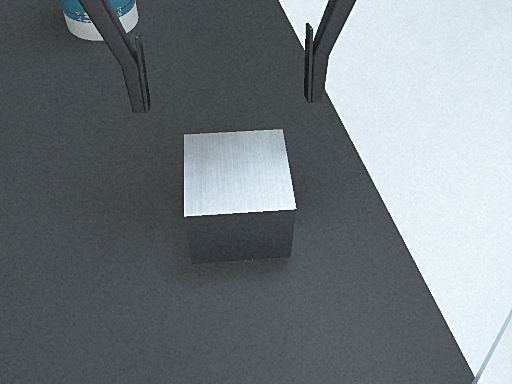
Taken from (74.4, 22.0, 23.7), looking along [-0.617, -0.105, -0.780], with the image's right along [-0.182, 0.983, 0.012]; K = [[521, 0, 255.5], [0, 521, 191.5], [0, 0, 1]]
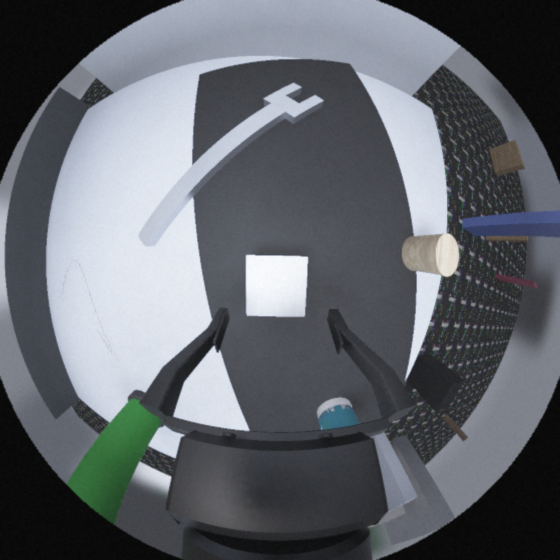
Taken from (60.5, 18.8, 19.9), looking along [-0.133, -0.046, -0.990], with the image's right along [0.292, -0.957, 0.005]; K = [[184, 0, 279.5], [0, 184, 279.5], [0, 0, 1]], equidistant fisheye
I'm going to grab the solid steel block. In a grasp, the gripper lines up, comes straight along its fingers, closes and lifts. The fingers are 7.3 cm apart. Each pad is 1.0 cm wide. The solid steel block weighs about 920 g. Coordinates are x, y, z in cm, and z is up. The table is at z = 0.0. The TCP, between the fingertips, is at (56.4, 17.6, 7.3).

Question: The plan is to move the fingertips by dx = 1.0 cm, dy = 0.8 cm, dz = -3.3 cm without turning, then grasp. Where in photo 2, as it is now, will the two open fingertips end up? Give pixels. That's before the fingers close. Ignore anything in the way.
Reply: (232, 289) and (314, 290)

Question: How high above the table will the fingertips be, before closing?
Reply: 4.0 cm

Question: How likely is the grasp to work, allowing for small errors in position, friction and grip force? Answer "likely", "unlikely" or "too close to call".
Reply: likely
